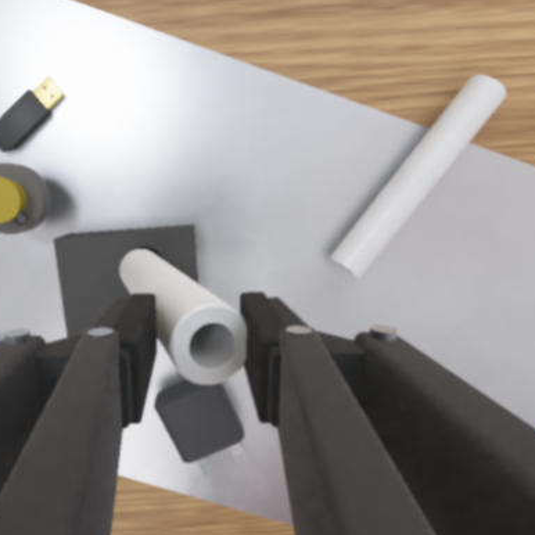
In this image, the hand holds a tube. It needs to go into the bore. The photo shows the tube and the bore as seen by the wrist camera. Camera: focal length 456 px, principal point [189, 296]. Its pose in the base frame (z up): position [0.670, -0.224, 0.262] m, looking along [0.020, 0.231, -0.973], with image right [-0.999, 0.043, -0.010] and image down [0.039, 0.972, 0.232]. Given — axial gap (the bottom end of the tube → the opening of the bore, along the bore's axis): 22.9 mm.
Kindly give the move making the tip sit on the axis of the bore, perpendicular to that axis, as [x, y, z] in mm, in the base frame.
[0.0, 2.0, 0.0]
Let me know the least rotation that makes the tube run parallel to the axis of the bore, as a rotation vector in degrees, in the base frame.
[0, 15, 0]
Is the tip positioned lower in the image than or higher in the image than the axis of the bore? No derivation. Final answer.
Higher
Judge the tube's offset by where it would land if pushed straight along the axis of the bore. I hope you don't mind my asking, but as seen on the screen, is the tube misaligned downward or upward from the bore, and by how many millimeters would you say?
Upward, 2.0 mm
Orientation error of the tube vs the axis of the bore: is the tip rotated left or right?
Left
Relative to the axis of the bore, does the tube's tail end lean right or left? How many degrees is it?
Right, 15°
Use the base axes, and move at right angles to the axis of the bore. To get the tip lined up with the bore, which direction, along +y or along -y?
+y
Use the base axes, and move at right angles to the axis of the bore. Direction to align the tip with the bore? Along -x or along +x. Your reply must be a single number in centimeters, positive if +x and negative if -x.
0.00
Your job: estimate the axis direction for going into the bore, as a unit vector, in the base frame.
[0.00, 0.00, -1.00]
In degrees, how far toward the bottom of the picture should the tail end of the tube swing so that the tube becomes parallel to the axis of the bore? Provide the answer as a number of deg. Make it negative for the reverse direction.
1
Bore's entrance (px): [146, 266]
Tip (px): [140, 270]
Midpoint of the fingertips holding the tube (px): [198, 323]
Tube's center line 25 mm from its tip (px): [149, 279]
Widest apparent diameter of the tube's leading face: 42 px
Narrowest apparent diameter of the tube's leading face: 41 px
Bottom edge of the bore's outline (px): [146, 284]
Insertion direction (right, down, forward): [0.01, -0.23, 0.97]
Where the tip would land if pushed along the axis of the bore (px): [145, 262]
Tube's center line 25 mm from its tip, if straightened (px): [133, 280]
